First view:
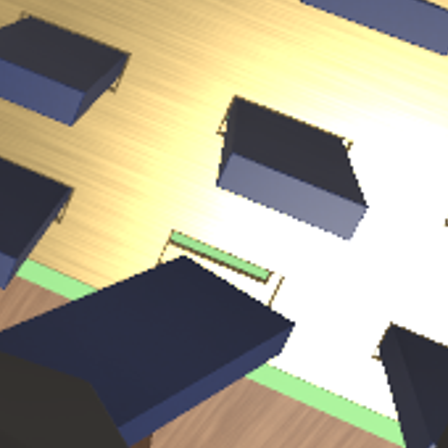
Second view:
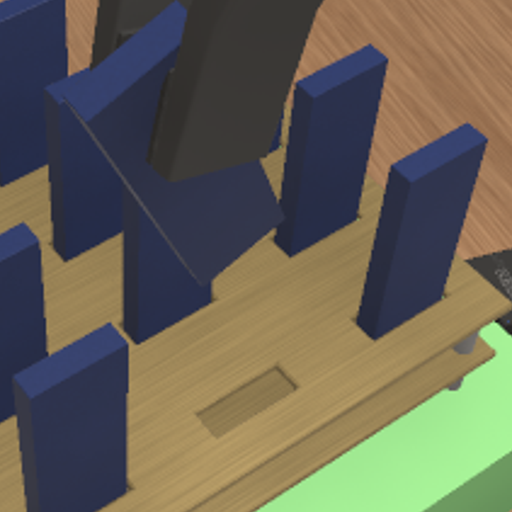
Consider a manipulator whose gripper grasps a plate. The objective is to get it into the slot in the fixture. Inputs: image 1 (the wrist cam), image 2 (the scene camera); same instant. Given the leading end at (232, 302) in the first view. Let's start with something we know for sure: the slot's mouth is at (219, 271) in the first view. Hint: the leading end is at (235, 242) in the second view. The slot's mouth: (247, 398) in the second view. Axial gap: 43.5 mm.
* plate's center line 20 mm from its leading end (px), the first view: (165, 336)
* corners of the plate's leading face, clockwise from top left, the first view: (184, 253), (297, 323), (281, 353), (172, 283)
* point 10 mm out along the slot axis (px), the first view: (217, 286)
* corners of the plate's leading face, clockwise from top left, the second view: (184, 266), (266, 198), (285, 219), (203, 287)
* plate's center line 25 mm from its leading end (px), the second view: (210, 200)
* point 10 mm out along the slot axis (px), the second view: (250, 372)
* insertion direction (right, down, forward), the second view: [0.03, 0.66, 0.75]
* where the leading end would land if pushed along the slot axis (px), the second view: (222, 372)
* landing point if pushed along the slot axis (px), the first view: (237, 232)
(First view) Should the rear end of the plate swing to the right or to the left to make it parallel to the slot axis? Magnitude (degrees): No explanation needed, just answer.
26.0° right
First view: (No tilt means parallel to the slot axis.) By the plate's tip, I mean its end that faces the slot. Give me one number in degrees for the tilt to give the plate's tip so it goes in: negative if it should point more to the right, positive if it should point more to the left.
+26.0°
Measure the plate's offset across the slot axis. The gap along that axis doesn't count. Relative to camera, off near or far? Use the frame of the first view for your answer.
Near
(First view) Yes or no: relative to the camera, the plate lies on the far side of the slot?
No
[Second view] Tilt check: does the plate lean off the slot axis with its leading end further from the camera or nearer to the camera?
further
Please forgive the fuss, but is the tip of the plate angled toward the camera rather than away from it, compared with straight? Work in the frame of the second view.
No
